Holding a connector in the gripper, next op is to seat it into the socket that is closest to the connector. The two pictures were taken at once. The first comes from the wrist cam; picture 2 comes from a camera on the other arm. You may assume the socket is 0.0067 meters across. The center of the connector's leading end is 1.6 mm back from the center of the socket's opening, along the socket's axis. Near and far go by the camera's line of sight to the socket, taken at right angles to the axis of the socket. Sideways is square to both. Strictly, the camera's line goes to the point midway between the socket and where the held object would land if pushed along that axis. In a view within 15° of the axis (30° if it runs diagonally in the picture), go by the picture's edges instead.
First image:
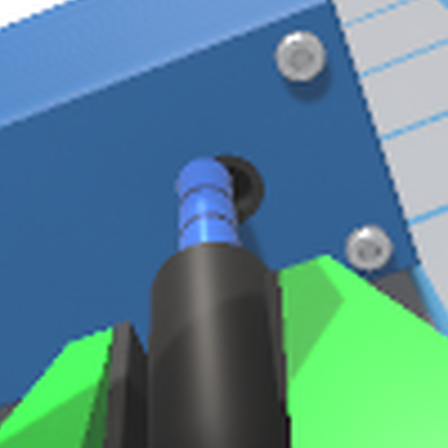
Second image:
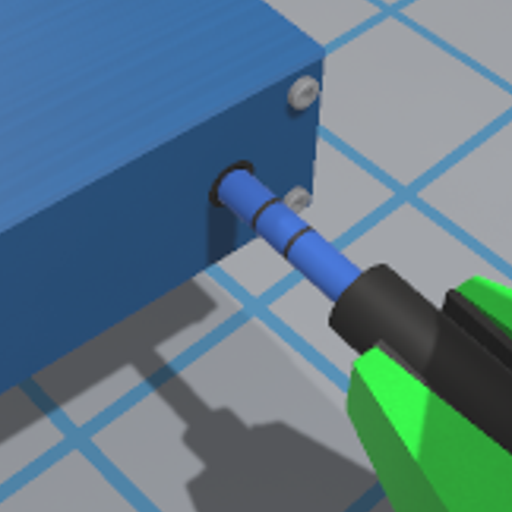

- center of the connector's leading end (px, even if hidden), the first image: (204, 180)
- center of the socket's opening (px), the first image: (225, 191)
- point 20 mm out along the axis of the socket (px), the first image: (232, 267)
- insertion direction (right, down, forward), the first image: [0.00, -0.50, 0.87]
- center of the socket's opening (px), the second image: (231, 183)
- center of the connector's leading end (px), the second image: (229, 181)
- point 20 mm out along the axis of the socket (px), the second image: (313, 259)
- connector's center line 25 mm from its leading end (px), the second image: (336, 277)
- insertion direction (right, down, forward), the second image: [-0.65, -0.58, 0.49]
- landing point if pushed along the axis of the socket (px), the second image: (223, 176)
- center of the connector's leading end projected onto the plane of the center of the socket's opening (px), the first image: (203, 174)
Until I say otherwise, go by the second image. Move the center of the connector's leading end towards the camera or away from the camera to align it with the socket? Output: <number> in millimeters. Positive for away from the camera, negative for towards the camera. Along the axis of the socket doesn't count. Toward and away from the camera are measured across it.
3.4
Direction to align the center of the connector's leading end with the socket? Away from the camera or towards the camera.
away
